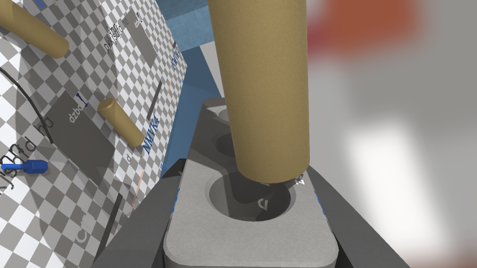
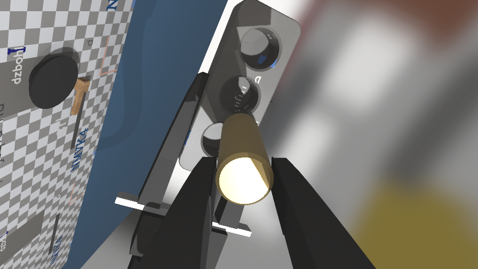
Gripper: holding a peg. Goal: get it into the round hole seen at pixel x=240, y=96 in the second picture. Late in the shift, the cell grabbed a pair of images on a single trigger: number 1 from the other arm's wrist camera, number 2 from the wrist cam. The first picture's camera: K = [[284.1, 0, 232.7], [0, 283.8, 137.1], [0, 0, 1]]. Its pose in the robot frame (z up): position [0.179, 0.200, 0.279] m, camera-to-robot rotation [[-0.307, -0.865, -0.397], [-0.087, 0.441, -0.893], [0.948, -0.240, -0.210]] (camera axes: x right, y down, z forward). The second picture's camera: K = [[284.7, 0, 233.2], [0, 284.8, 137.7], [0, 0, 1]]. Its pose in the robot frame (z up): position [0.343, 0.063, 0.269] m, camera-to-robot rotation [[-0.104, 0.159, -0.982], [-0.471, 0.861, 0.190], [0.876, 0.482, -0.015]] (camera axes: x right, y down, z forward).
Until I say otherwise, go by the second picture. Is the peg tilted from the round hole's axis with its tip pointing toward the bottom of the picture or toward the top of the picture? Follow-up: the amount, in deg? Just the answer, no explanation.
1° down
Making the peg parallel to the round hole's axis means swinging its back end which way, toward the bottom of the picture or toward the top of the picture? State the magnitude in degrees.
1° down
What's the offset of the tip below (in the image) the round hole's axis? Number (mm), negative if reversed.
27
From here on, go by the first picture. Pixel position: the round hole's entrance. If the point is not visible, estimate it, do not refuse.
[245, 141]
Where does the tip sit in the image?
[273, 163]
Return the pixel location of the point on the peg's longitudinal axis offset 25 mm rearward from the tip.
[267, 108]
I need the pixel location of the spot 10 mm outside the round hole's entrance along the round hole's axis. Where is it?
[246, 122]
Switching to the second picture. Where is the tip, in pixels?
[240, 130]
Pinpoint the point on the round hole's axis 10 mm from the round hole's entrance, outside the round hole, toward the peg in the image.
[243, 99]
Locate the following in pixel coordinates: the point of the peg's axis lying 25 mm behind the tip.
[241, 140]
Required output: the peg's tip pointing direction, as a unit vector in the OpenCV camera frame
[0.00, -0.30, 0.95]
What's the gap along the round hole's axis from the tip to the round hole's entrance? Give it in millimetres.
3 mm
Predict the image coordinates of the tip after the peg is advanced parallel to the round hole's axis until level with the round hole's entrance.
[239, 129]
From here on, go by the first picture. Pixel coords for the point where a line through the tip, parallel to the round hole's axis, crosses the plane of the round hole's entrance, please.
[272, 169]
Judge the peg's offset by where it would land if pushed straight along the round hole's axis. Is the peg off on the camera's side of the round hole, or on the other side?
the camera's side
